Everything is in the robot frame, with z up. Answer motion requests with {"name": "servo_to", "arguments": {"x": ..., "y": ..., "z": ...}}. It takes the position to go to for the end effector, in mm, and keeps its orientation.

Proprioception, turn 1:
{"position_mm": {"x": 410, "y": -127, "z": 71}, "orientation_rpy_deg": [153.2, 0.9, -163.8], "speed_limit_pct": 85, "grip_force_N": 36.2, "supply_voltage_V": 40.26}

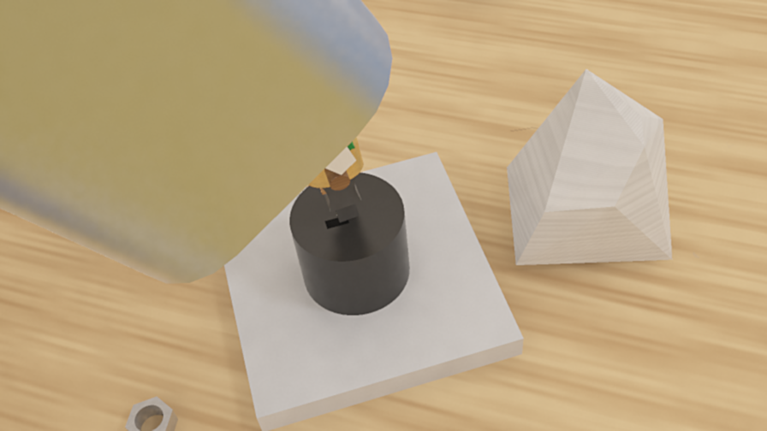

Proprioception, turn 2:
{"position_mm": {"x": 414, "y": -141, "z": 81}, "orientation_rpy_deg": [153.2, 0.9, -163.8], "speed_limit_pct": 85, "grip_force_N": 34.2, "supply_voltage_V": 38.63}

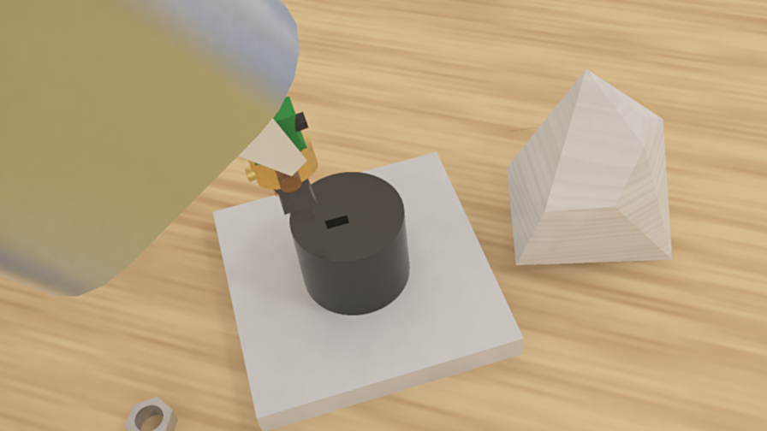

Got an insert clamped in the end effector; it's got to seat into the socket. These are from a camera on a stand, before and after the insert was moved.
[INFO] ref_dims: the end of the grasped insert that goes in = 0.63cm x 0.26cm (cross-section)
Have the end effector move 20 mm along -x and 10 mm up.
{"name": "servo_to", "arguments": {"x": 394, "y": -141, "z": 91}}
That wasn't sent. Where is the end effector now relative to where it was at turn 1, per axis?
{"x": 4, "y": -14, "z": 10}
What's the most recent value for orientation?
[153.2, 0.9, -163.8]
